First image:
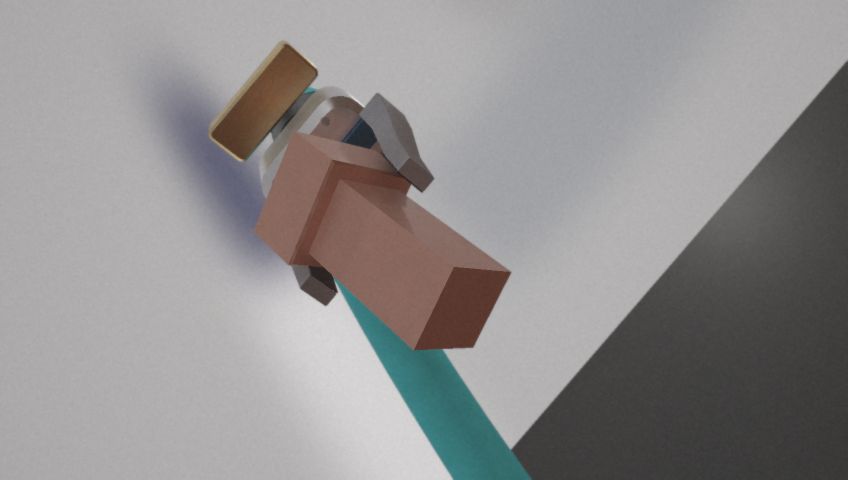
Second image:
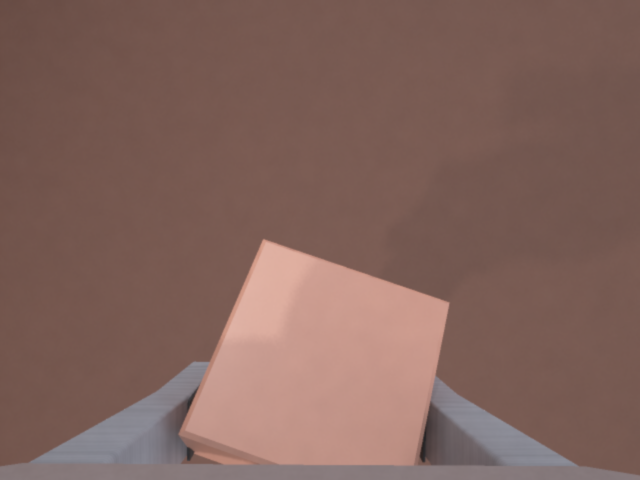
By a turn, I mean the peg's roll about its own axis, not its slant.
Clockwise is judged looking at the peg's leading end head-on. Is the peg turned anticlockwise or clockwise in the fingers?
Anticlockwise

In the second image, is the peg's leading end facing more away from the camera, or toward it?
Away

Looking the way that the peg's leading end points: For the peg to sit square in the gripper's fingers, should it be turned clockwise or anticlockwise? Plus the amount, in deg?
Anticlockwise, 17 degrees

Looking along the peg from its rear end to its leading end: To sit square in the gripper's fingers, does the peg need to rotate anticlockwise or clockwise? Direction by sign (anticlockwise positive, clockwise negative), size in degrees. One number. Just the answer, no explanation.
17

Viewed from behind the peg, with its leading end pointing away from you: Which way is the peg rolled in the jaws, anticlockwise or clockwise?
Clockwise
